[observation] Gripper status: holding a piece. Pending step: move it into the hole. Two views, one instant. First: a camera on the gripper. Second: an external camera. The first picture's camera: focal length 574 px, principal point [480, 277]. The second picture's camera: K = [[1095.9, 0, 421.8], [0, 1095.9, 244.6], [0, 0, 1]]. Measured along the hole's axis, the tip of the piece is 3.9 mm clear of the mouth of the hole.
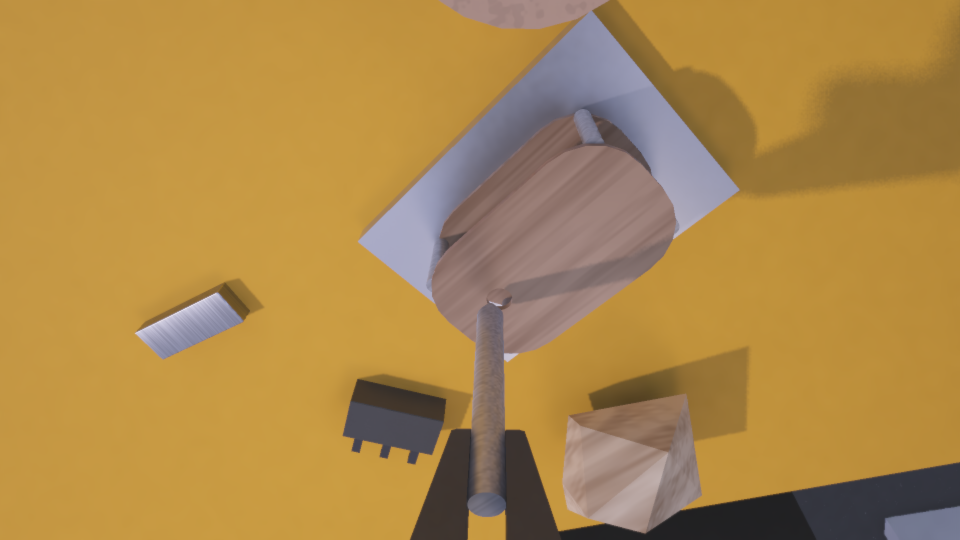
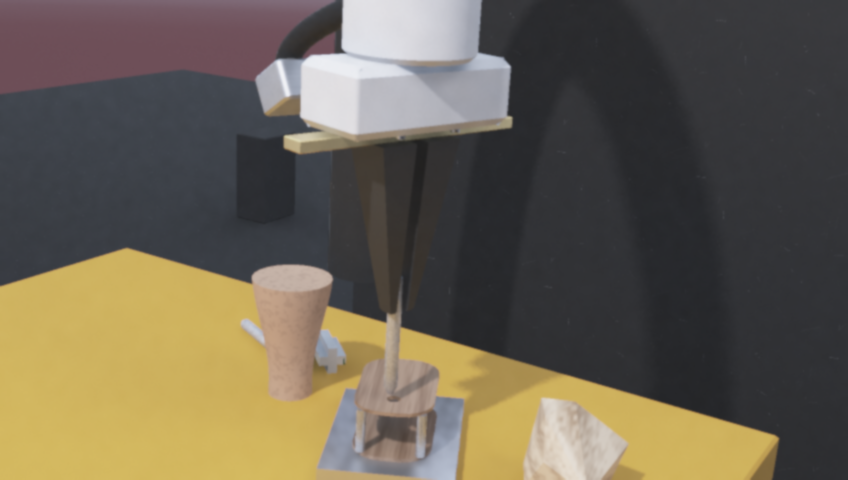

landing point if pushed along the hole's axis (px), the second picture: [389, 400]
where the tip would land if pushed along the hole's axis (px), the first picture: [490, 299]
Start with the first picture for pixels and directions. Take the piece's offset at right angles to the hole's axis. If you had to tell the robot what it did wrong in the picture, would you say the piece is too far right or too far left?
I'd say it's too far left.
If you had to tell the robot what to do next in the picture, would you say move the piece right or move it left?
I'd say move it right.
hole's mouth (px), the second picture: [393, 399]
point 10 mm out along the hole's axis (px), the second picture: [394, 381]
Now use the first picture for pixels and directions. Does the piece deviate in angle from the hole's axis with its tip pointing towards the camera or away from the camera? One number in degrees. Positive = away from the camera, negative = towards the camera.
0
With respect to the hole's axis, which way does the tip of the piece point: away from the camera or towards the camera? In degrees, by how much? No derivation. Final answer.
0 degrees
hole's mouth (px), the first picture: [499, 299]
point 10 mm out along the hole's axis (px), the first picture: [499, 319]
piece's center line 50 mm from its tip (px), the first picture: [487, 444]
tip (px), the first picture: [490, 306]
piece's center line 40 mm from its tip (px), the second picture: [393, 322]
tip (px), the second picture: [390, 393]
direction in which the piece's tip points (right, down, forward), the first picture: [0.03, -0.53, 0.85]
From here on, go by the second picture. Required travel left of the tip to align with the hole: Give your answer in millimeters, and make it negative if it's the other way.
-2.0
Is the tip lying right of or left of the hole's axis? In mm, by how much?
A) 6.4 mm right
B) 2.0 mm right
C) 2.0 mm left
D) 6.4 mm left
C
